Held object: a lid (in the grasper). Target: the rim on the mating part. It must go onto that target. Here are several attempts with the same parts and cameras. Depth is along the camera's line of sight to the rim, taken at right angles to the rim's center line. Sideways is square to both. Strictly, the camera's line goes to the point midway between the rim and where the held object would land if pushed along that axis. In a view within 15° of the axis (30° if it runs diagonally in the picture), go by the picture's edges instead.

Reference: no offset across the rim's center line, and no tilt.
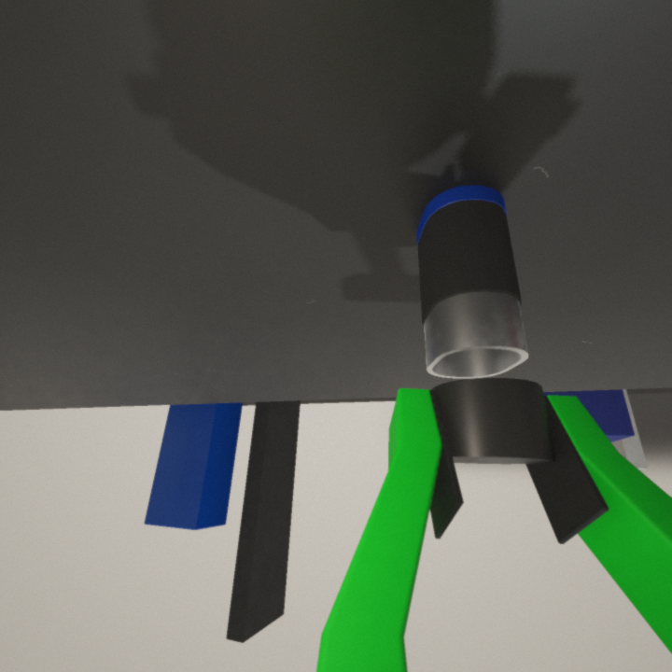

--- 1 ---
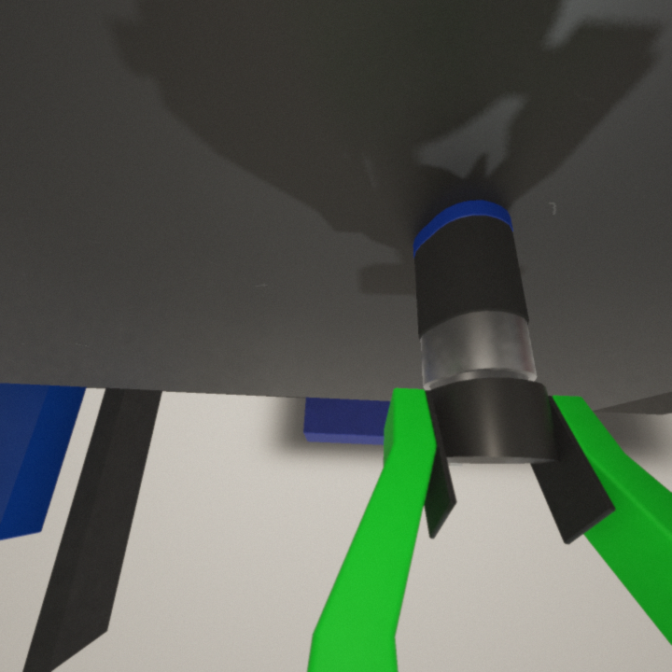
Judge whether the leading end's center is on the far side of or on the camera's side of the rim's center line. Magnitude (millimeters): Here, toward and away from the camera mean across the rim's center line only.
0.0 mm

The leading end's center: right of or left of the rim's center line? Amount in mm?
0.1 mm left

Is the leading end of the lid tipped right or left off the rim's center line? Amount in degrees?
0°

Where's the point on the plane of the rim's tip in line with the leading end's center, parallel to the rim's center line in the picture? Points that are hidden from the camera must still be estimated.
(475, 383)

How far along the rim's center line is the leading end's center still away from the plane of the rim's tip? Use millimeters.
3.3 mm

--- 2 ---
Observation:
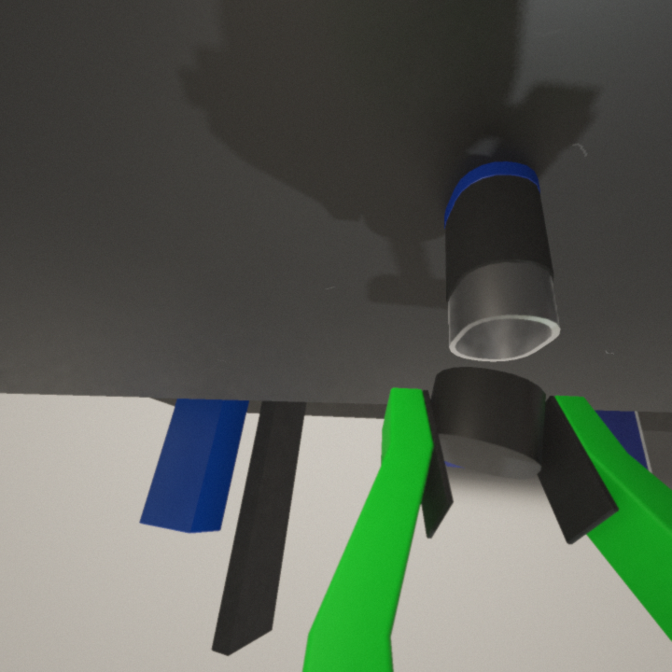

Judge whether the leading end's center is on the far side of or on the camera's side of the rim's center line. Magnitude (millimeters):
6.6 mm to the far side

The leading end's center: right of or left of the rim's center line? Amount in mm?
5.3 mm left

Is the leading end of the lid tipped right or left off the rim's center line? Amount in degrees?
10° right

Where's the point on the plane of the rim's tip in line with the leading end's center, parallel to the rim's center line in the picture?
(483, 350)

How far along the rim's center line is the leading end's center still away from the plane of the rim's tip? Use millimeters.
15.7 mm

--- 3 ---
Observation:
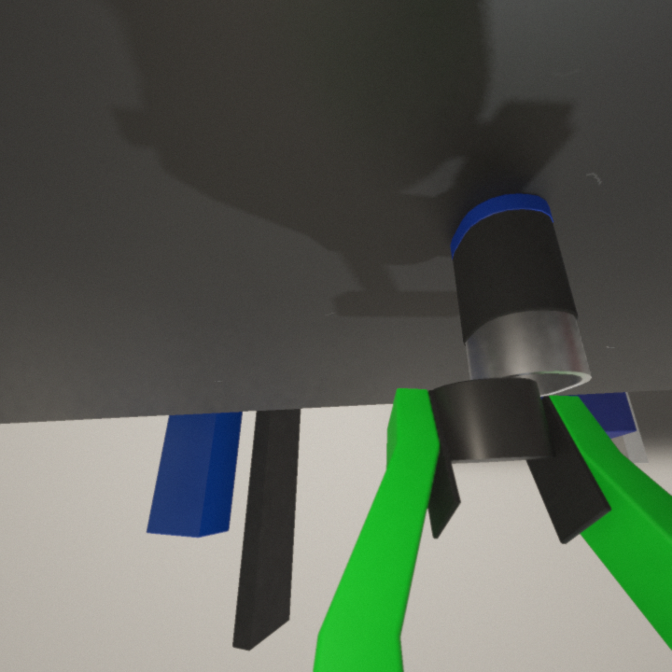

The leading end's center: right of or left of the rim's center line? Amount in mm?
15.1 mm left

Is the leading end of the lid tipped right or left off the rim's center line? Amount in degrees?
3° left

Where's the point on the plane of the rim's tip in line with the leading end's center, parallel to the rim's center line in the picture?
(474, 390)

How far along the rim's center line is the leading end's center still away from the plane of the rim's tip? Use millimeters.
1.0 mm

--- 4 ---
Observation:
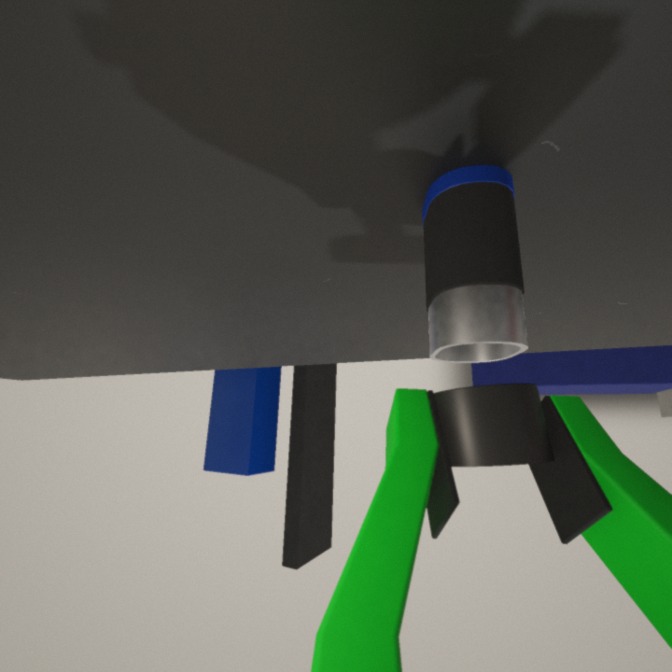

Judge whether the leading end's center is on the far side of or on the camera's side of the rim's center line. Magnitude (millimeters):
3.1 mm to the camera's side

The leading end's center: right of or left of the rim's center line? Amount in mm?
1.0 mm left

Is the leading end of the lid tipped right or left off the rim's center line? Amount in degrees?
6° left

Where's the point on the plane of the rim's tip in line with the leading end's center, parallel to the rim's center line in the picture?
(471, 352)

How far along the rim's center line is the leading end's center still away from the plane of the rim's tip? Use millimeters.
13.7 mm

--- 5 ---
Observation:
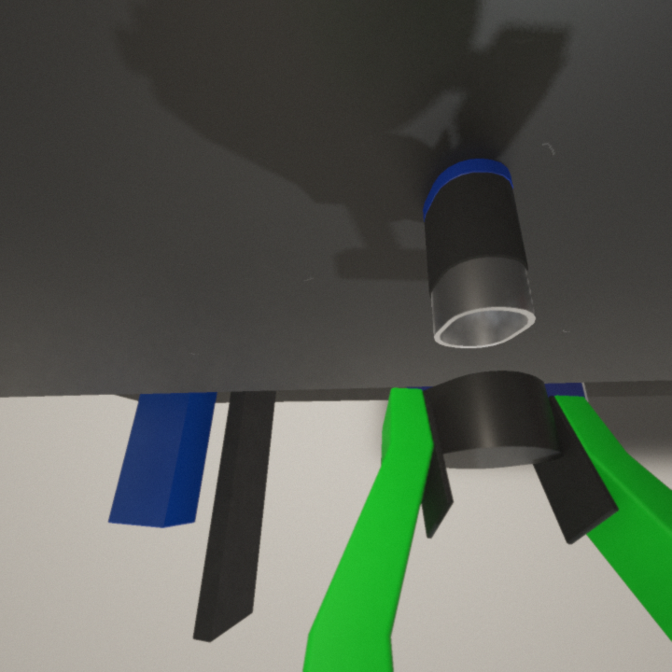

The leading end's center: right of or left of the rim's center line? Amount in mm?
3.9 mm left

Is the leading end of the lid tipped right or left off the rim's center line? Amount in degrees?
3° left

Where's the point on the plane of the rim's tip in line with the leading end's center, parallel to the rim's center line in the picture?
(468, 331)

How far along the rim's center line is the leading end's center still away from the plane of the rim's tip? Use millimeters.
22.1 mm

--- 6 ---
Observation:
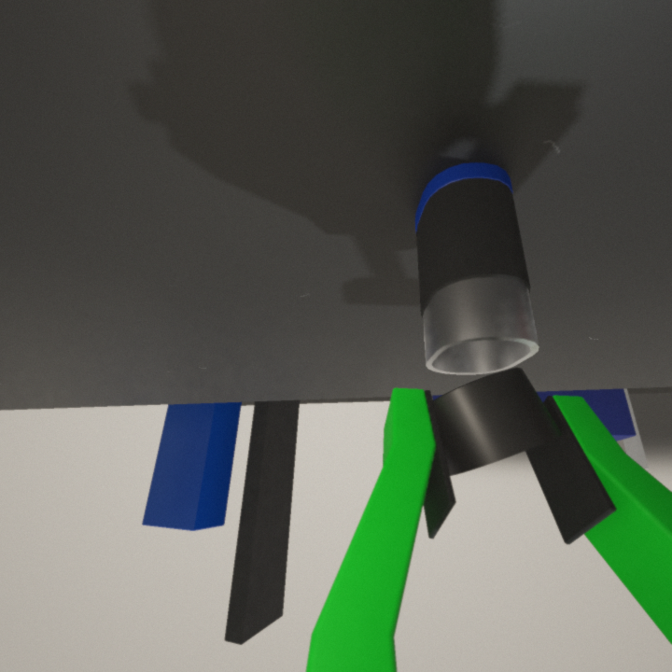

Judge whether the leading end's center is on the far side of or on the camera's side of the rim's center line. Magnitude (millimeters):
10.1 mm to the far side

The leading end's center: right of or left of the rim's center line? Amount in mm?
4.8 mm left

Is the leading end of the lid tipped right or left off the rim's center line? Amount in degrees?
21° left

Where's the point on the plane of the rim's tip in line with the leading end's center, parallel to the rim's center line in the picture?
(462, 369)

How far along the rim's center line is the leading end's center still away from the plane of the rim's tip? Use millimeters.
8.6 mm

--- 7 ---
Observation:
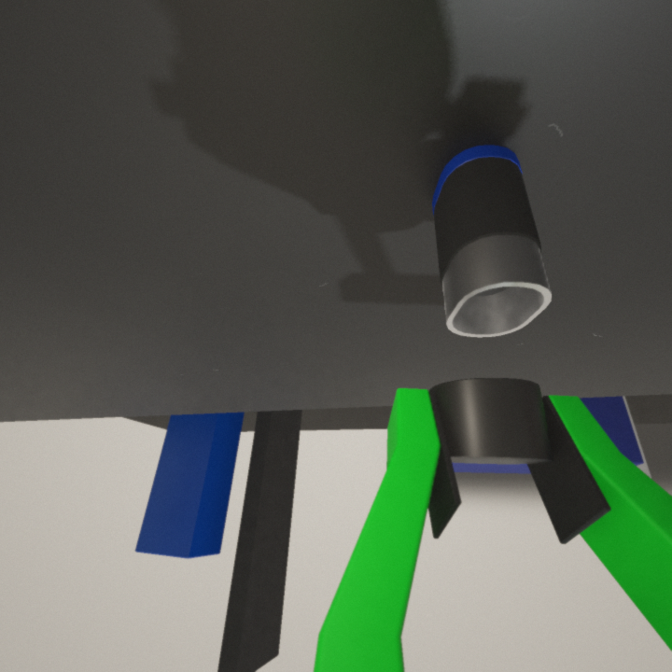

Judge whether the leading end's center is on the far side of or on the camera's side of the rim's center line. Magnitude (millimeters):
5.6 mm to the far side

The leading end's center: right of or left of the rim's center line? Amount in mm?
9.0 mm left

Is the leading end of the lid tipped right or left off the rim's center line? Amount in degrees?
1° right

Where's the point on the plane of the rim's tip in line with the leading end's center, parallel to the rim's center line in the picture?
(468, 325)

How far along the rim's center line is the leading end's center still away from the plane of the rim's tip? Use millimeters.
25.2 mm
